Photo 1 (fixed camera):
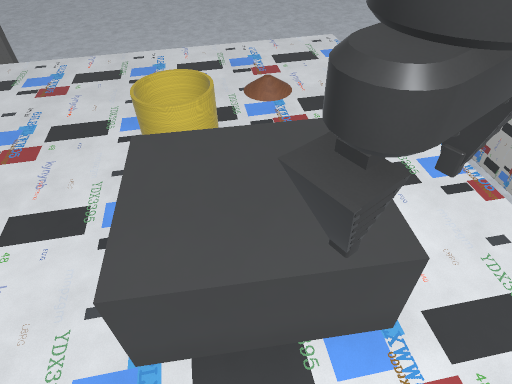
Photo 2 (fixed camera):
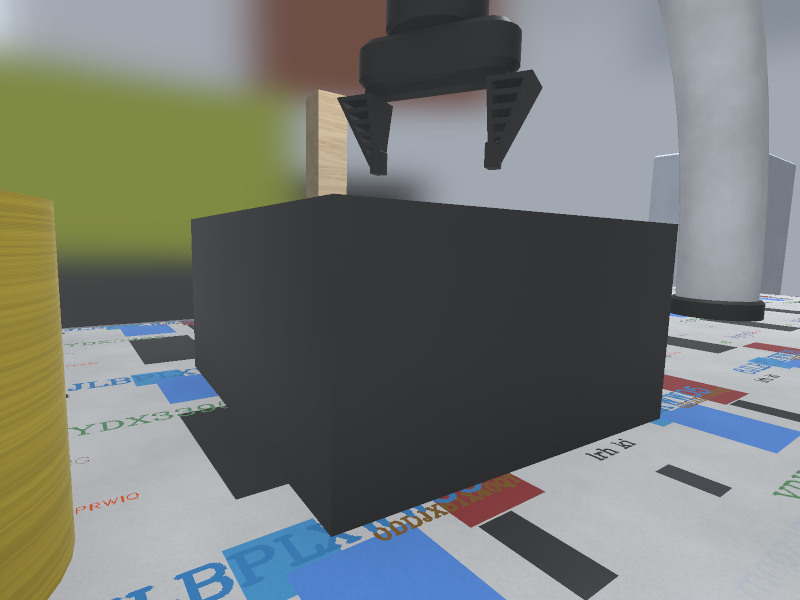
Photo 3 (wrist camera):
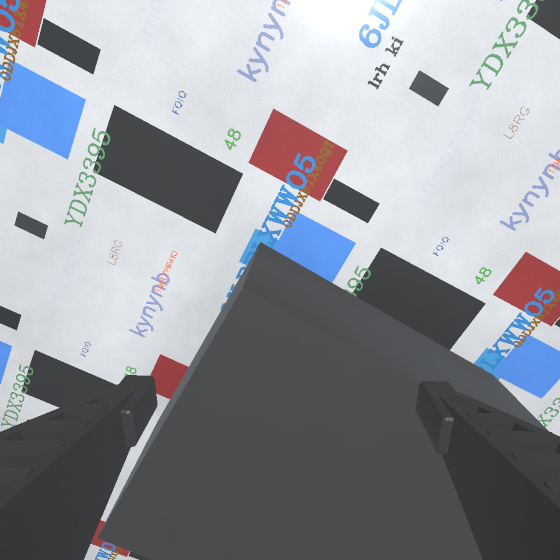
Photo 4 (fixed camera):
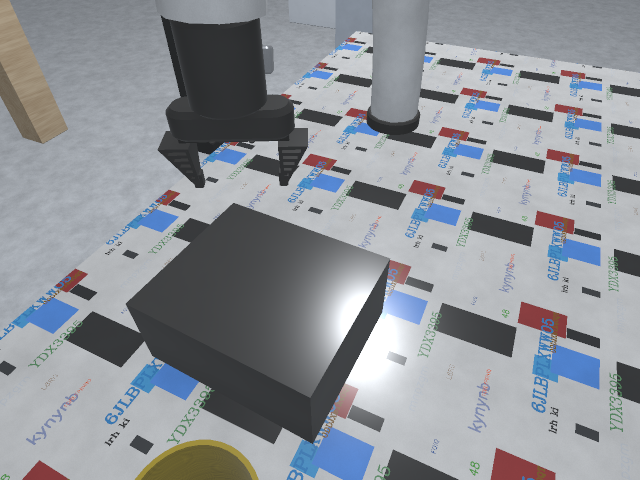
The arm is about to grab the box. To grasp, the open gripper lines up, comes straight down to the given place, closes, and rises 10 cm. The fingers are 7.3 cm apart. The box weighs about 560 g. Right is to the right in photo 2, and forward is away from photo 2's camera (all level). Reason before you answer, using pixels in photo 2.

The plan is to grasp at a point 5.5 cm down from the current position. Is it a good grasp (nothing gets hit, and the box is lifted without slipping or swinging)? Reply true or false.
Open fingertips: (382, 253) and (481, 256)
Their height above the table: 6.4 cm
Way in: clear.
The fingers overlap it by 1.7 cm from their tips.
They meet a corner or a slope.
That's too steep for friction to hold.
Answer: false
